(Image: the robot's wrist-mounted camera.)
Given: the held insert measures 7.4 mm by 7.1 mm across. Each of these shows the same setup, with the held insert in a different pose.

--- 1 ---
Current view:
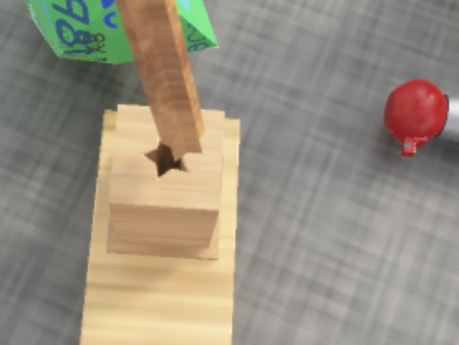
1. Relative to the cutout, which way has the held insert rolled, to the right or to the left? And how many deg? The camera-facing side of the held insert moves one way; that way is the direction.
left, 1 degree
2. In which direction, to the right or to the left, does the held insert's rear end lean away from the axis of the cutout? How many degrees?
left, 12 degrees
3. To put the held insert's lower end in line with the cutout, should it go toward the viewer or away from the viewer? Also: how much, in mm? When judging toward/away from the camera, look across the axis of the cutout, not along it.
away, 0.1 mm
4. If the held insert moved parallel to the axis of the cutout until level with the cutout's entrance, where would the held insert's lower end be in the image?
[183, 157]
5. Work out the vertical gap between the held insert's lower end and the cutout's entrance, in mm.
6.2 mm

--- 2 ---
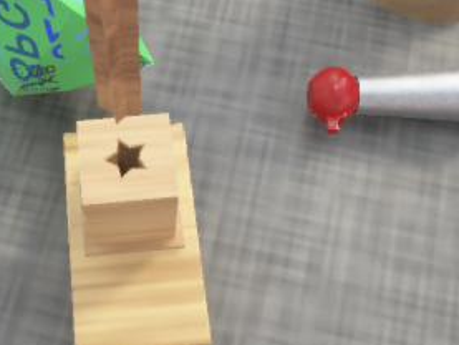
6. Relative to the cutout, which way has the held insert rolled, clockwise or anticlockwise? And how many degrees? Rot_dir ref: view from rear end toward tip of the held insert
0 degrees
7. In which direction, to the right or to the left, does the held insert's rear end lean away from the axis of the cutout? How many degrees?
0 degrees
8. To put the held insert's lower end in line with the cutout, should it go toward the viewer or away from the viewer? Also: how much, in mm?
0.0 mm
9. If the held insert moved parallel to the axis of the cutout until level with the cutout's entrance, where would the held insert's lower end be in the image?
[126, 157]
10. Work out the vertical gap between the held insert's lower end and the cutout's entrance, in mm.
20.8 mm

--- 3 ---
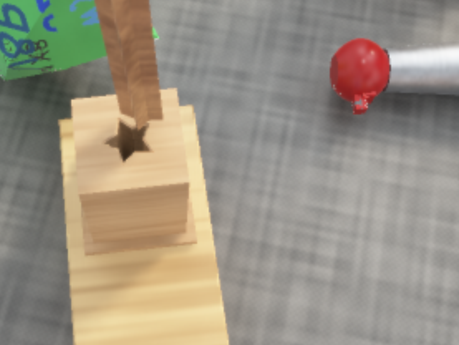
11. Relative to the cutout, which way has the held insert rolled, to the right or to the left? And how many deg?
left, 1 degree
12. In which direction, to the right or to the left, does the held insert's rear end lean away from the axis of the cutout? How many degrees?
left, 3 degrees
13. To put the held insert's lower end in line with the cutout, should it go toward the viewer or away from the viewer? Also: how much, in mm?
toward, 3.3 mm
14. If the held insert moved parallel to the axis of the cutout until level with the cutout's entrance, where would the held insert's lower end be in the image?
[144, 121]
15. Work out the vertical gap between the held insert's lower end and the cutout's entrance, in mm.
3.5 mm

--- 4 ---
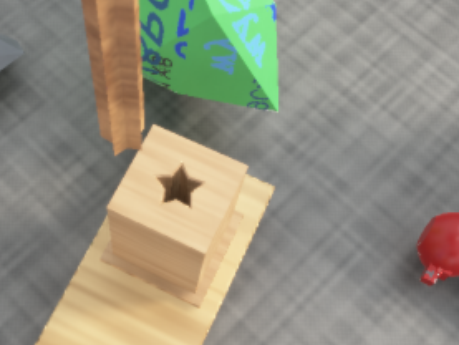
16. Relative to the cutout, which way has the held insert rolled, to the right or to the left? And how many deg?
right, 22 degrees
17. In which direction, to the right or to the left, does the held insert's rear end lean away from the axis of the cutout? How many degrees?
left, 2 degrees
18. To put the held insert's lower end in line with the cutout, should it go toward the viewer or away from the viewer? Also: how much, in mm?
toward, 4.6 mm
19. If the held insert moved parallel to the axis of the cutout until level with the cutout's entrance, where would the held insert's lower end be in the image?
[125, 161]
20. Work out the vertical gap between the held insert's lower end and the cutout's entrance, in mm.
8.8 mm

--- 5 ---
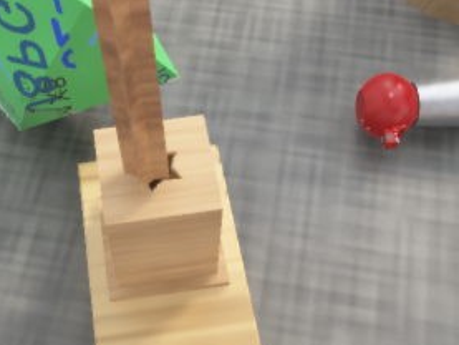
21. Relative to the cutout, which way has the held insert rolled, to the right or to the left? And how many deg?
left, 2 degrees
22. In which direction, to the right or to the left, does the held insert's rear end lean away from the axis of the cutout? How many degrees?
left, 2 degrees
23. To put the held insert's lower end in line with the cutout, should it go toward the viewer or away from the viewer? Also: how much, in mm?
away, 1.3 mm
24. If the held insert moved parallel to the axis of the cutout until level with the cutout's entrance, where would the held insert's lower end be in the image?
[149, 175]
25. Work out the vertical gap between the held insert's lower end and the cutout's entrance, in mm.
1.4 mm

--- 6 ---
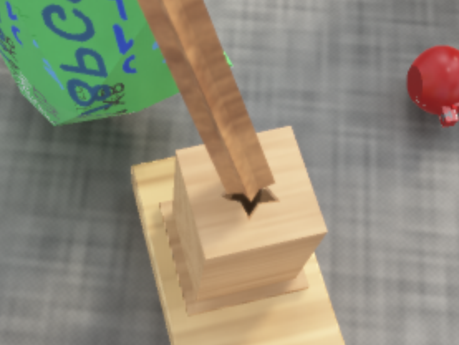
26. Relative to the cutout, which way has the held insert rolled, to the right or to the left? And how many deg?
right, 3 degrees
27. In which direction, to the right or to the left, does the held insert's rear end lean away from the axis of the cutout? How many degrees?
left, 29 degrees
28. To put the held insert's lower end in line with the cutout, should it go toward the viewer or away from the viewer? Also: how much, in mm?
0.0 mm
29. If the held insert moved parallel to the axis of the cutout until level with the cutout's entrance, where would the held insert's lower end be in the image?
[249, 190]
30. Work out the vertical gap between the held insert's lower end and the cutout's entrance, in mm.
2.3 mm

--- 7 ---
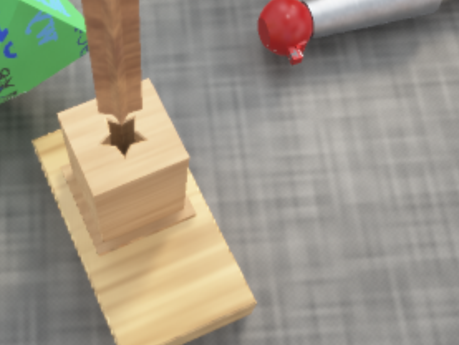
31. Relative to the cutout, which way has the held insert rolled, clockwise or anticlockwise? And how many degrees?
0 degrees
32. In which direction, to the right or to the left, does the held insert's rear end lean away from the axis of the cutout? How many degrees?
0 degrees
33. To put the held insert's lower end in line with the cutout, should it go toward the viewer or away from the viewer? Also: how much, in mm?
toward, 0.2 mm
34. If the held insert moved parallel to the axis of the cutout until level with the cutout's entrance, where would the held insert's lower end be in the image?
[122, 134]
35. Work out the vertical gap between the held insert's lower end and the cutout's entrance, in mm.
10.3 mm
